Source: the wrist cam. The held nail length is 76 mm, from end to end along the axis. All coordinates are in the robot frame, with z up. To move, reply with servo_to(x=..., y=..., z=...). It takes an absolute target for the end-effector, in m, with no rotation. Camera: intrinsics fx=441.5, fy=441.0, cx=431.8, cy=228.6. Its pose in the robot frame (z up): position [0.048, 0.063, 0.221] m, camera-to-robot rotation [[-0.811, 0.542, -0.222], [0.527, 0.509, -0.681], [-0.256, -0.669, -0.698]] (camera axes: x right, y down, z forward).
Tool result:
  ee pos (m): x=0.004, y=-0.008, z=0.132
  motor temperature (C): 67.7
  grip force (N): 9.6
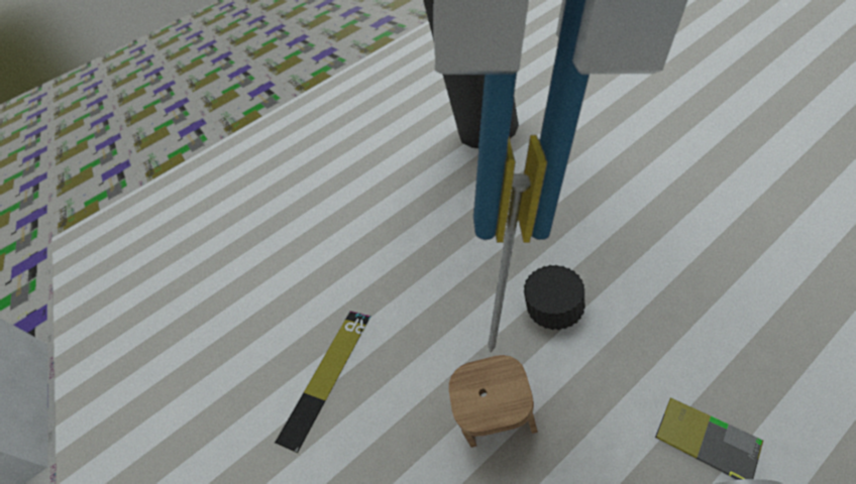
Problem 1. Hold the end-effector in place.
servo_to(x=0.004, y=-0.008, z=0.132)
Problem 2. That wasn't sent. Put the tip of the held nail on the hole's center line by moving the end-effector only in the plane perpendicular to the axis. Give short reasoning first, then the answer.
Now at x=0.004, y=-0.008, z=0.132
Move by x=0.006, y=-0.011, z=0.000
x: 0.004 + 0.006 = 0.010
y: -0.008 - 0.011 = -0.019
z: 0.132 + 0.000 = 0.132
Answer: servo_to(x=0.010, y=-0.019, z=0.132)
